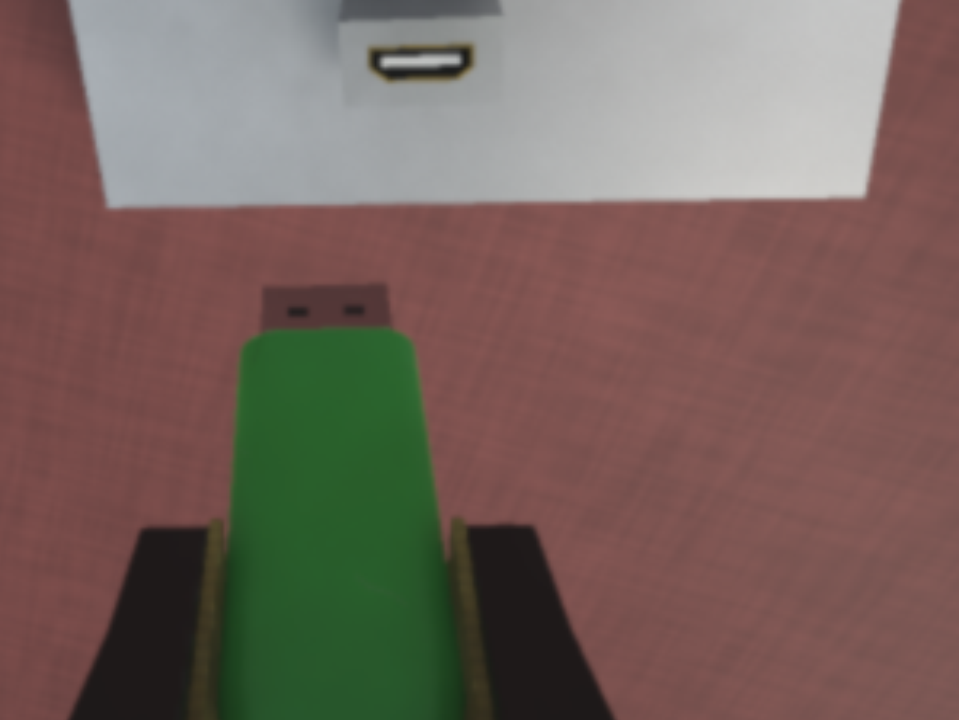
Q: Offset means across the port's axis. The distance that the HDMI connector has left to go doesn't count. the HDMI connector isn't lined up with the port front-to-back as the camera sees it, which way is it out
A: back, away from the camera
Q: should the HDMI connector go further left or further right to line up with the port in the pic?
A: further right
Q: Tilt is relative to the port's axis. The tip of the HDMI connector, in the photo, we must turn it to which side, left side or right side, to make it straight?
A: right
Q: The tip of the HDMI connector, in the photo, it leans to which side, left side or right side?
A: left
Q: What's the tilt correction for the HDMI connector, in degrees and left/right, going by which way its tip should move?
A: 6.3° right
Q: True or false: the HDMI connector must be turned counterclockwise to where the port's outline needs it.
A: True
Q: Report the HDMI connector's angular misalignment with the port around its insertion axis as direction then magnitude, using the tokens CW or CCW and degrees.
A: CW 3.2
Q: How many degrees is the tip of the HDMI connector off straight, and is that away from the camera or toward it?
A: 5.4°, toward the camera
